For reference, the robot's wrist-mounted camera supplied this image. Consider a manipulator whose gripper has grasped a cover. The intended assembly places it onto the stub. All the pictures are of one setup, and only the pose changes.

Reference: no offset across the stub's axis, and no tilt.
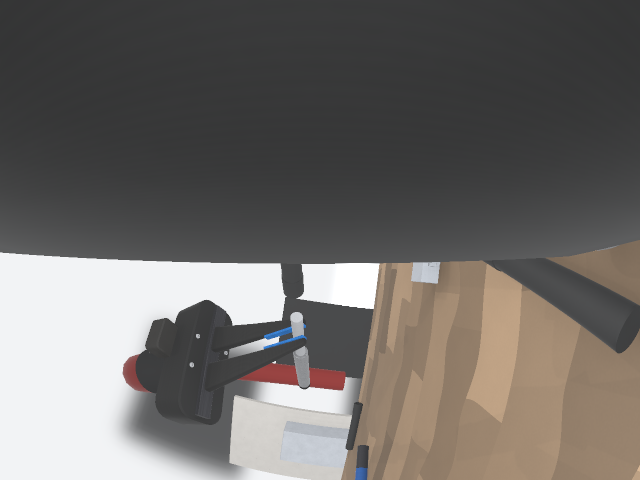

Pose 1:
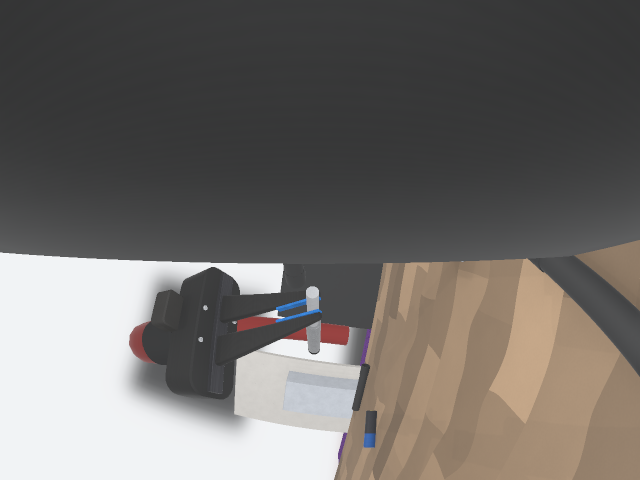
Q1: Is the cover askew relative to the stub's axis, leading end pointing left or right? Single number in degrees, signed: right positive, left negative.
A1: 1
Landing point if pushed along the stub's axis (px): (297, 287)
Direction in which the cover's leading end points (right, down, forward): [0.01, 0.61, 0.80]

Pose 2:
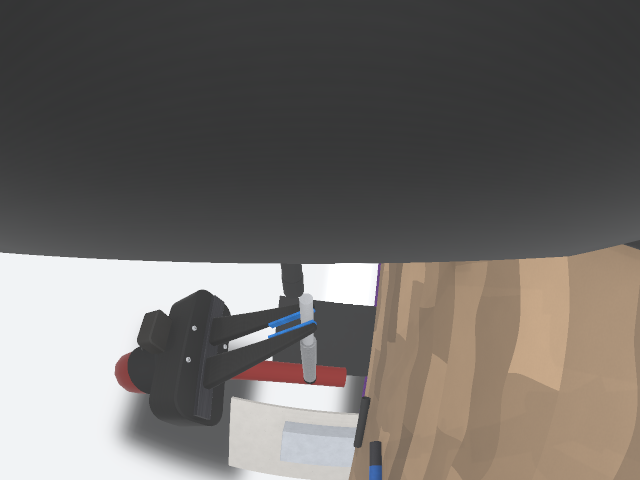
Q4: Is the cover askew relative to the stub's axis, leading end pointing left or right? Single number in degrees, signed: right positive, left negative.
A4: 0
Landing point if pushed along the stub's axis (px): (294, 296)
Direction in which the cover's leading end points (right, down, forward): [-0.01, 0.75, 0.66]

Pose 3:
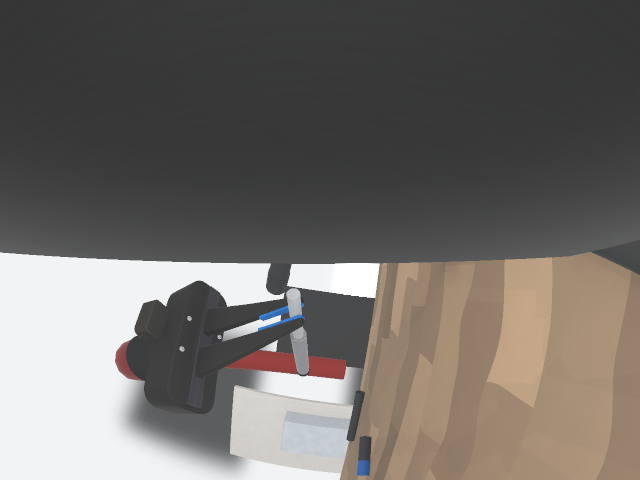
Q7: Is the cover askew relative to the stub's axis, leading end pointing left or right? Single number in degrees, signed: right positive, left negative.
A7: -13
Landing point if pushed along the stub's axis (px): (277, 293)
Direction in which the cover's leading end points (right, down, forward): [-0.25, 0.70, 0.68]

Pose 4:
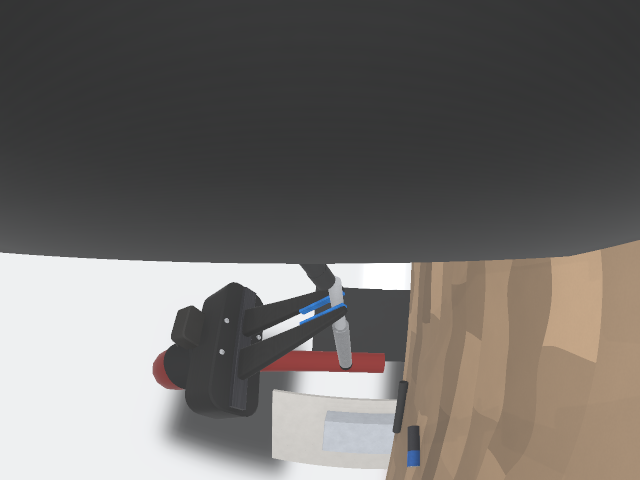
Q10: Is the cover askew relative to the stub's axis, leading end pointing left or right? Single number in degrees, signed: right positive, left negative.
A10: 17
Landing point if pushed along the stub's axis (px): (326, 283)
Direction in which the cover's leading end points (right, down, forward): [0.40, 0.62, 0.68]

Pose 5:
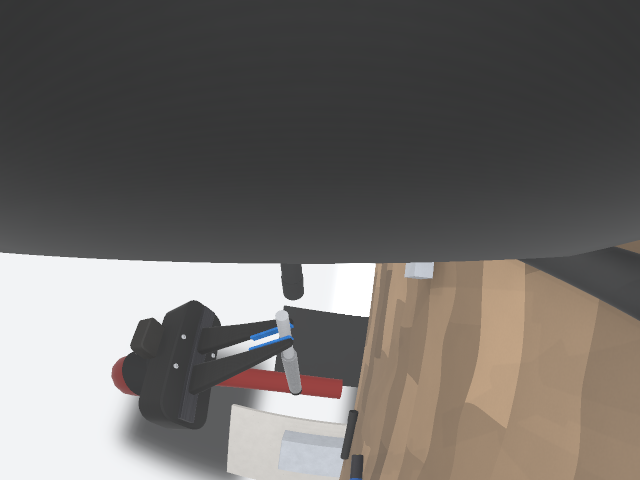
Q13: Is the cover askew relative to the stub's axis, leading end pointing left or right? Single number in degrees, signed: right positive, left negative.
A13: 0
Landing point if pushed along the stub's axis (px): (295, 311)
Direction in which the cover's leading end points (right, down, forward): [-0.01, 0.77, 0.64]

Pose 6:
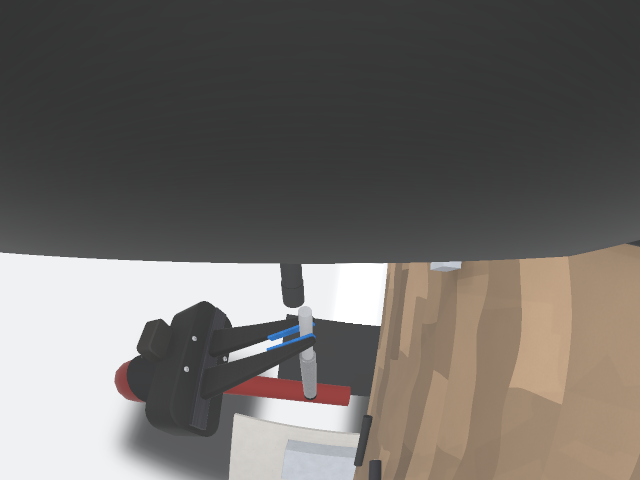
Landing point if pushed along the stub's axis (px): (294, 312)
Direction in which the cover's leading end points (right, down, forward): [0.00, 0.87, 0.50]
